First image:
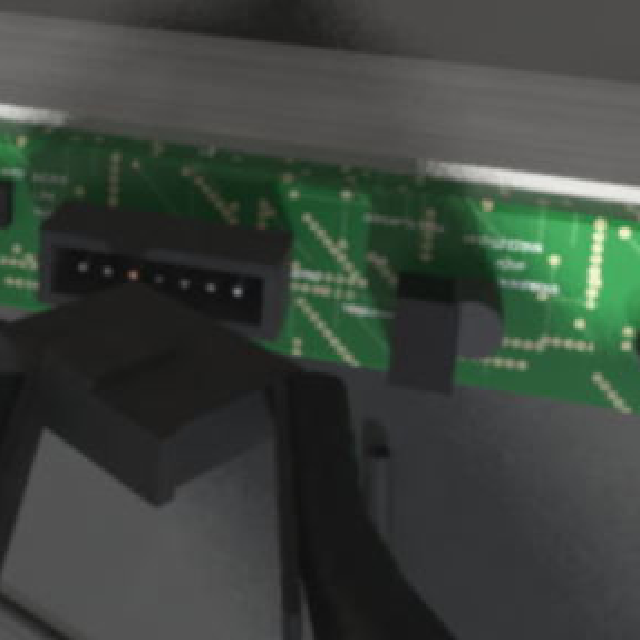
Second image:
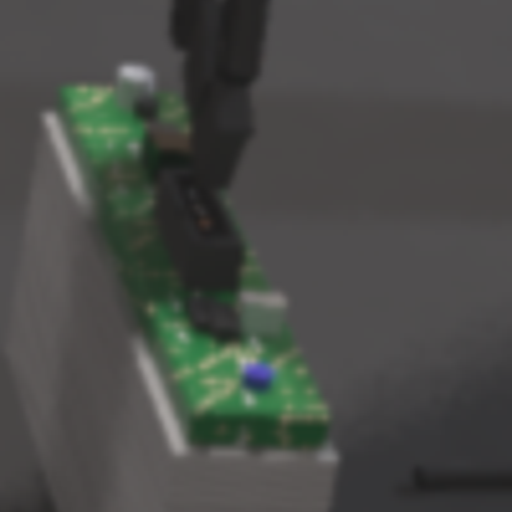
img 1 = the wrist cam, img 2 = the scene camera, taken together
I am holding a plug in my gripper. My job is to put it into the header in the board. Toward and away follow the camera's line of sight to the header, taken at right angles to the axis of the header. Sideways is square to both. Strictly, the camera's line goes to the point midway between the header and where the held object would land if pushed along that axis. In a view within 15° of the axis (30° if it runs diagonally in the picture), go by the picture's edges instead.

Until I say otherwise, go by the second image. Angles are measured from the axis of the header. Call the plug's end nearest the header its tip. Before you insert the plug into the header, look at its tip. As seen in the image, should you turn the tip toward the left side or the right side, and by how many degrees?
The right side, 6.3 degrees
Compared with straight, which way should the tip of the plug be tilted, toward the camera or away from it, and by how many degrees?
Toward the camera, 31.9°
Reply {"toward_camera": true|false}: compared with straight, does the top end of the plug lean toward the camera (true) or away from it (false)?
{"toward_camera": true}
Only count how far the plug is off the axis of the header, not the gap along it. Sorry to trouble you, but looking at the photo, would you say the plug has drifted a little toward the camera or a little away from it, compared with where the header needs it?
away
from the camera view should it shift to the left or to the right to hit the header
to the right
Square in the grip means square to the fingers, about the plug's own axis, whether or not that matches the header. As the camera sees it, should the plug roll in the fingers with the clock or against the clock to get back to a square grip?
against the clock
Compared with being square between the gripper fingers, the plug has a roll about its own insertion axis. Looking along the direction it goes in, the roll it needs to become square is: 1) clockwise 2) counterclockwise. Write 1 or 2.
2
